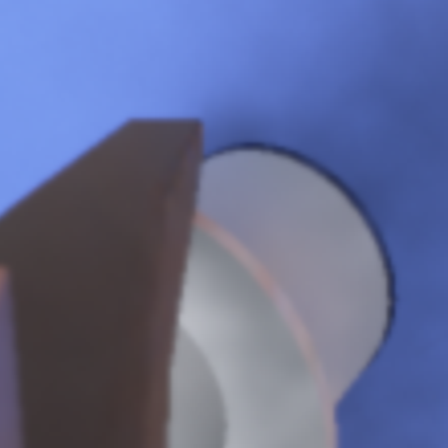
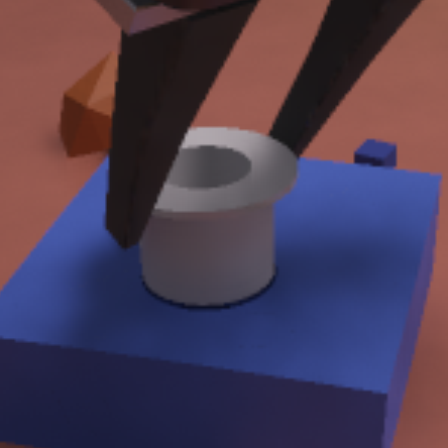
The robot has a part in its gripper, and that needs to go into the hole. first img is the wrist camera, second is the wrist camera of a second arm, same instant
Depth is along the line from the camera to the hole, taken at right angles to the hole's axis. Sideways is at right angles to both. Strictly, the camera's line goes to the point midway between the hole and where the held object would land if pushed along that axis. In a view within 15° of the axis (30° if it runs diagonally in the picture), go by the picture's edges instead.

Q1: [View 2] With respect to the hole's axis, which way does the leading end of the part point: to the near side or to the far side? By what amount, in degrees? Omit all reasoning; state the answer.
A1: 0 degrees
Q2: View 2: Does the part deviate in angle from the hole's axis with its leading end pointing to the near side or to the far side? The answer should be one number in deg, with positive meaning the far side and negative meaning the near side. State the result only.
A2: 0
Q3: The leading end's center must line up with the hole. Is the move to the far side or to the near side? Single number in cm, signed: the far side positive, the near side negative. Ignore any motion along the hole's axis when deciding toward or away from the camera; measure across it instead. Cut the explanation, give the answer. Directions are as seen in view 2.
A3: 0.01
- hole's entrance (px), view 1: (273, 267)
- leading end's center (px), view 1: (268, 273)
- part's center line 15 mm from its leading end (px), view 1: (206, 327)
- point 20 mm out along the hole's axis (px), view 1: (189, 341)
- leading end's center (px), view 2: (208, 268)
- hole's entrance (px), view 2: (209, 272)
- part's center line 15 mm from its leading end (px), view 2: (205, 217)
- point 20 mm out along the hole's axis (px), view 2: (205, 204)
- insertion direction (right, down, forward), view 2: [0.04, 0.71, 0.70]
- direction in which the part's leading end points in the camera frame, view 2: [0.04, 0.71, 0.70]
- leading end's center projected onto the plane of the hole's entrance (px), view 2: (208, 272)
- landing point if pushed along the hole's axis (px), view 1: (273, 268)
